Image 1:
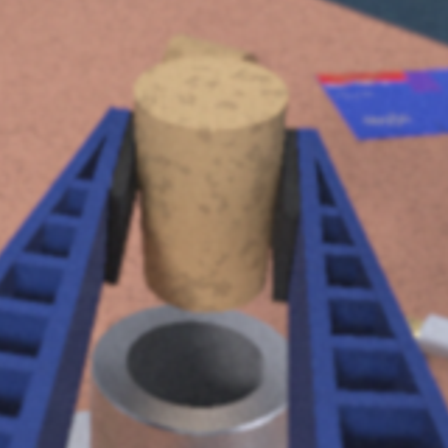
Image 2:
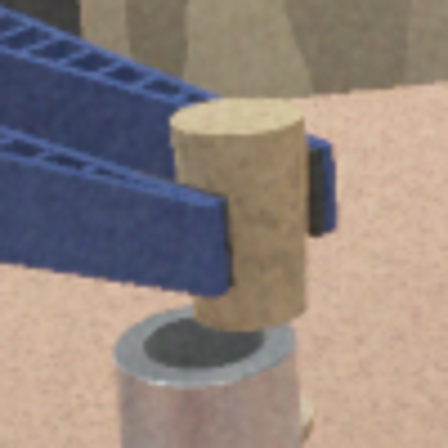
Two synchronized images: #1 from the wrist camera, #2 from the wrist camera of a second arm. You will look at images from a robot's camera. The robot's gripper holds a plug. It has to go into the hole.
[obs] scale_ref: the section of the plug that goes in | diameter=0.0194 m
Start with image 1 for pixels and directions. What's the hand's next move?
Tilt the plug's rear end 2 degrees to the right, pivoting on its bottom. Shift the plug 11 mm toward the viewer. Then push it straight in.
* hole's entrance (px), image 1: (196,363)
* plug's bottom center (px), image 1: (205,274)
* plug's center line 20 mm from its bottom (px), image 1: (208,161)
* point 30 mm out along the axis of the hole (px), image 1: (210,188)
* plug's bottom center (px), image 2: (250,308)
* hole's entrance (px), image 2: (204,341)
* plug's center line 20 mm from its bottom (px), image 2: (242,185)
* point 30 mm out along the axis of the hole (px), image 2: (191,165)
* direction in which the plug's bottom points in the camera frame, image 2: [0.05, 0.98, 0.19]
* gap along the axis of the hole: 8 mm
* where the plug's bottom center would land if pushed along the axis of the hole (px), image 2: (253,357)
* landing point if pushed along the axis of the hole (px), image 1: (201,318)
